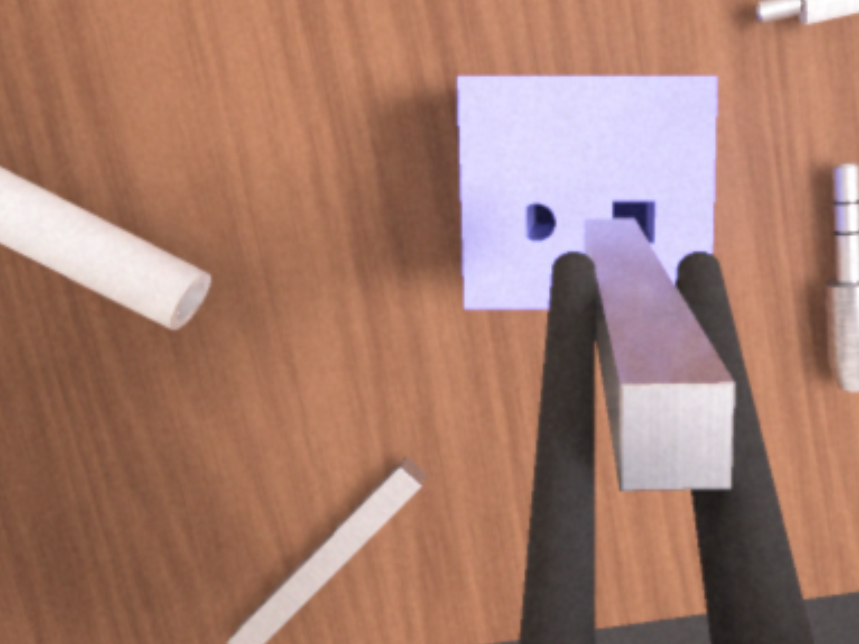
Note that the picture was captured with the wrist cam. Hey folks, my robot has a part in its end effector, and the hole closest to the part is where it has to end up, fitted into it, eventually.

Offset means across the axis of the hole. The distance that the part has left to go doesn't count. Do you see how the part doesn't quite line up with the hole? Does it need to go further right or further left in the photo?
It needs to go further right.

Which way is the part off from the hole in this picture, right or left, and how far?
Left, 5.6 mm

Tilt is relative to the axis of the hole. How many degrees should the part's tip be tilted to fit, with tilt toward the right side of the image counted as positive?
3°

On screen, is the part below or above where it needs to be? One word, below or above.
above

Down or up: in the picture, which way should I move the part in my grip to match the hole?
down

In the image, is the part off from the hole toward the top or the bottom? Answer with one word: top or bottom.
top
